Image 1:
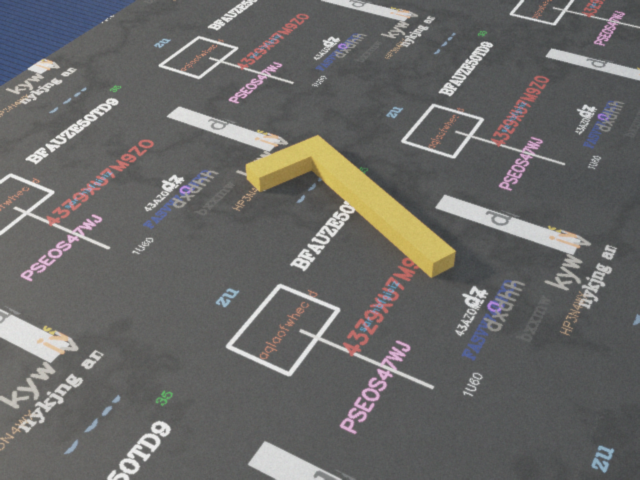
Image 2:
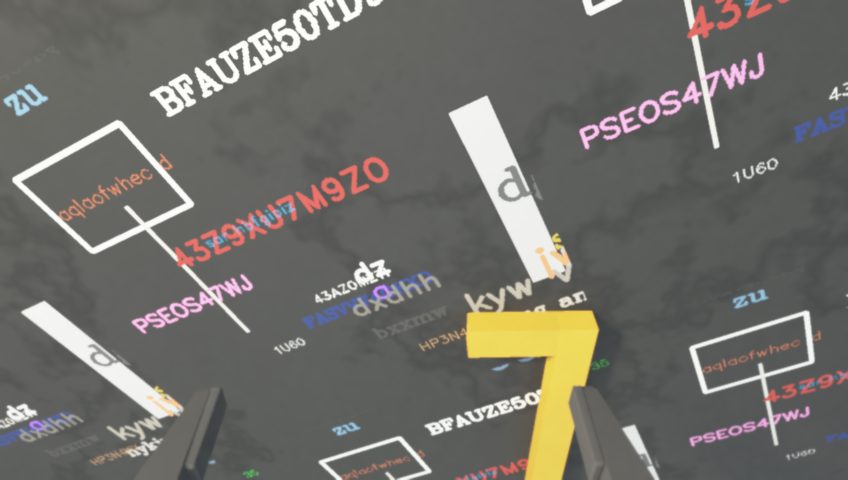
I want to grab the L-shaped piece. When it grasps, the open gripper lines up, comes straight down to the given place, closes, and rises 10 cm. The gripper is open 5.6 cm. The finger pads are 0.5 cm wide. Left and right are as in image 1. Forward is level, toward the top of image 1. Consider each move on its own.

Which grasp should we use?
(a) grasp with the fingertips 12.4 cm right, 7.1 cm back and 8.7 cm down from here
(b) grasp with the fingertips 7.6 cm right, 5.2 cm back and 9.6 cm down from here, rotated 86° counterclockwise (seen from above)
(b)

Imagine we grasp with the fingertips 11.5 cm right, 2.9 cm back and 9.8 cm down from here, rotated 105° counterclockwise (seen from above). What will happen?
The fingers miss it, and close on air.
